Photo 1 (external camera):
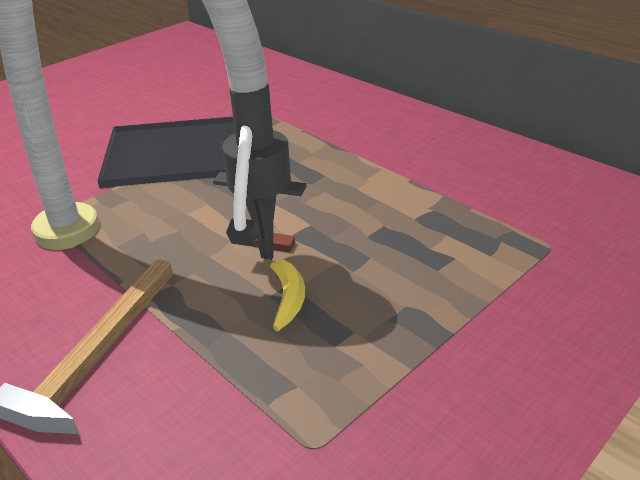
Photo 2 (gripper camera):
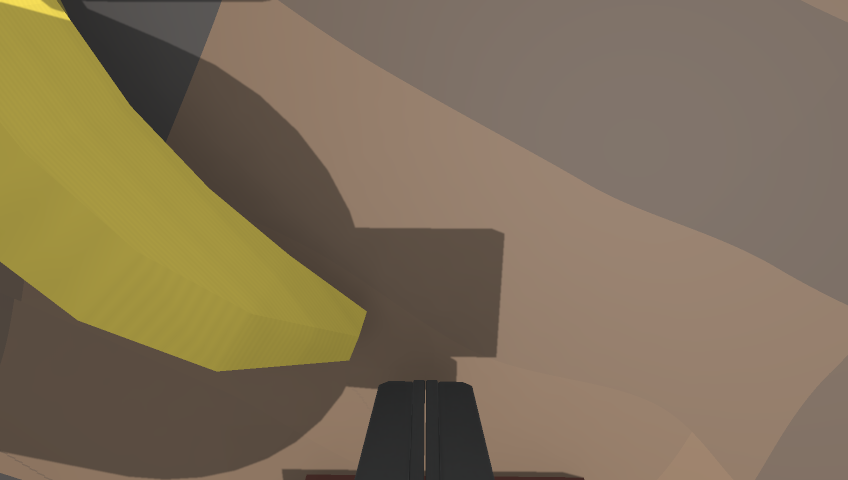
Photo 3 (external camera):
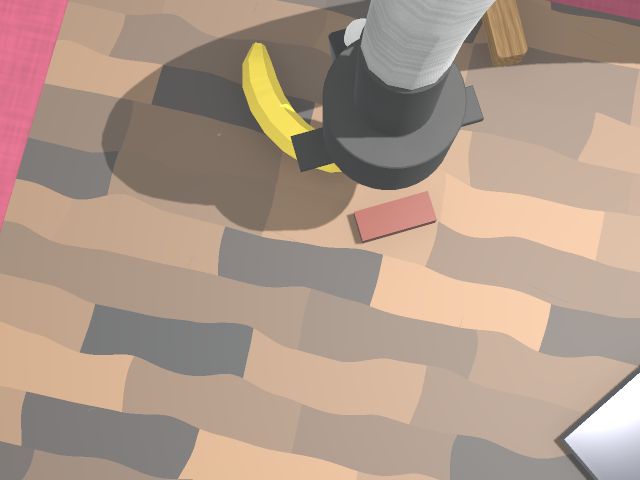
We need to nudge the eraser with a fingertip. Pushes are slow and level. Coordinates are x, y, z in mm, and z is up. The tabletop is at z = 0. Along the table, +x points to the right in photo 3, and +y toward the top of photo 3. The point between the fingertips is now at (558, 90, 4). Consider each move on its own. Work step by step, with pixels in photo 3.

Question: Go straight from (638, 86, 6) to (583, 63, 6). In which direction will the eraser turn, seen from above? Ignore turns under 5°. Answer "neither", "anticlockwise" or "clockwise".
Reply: Center of mass: (394, 217)
Path: (485, 179) to (410, 211)
The line of the push goes through the center of mass.
That leaves almost no lever to turn it.
Answer: neither

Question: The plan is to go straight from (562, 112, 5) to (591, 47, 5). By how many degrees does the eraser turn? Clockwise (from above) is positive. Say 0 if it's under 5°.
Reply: Center of mass: (394, 217)
Path: (380, 145) to (421, 233)
Looking along the push, its line passes 13 mm left of the center of mass.
Pushing on the left turns it clockwise.
Answer: 50

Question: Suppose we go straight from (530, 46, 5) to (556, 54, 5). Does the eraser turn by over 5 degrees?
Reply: Center of mass: (394, 217)
Path: (336, 234) to (373, 223)
The line of the push goes through the center of mass.
That leaves almost no lever to turn it.
Answer: No

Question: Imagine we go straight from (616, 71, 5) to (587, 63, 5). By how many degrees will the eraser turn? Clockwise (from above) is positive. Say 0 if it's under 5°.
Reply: Center of mass: (394, 217)
Path: (455, 200) to (416, 211)
The line of the push goes through the center of mass.
That leaves almost no lever to turn it.
Answer: 0
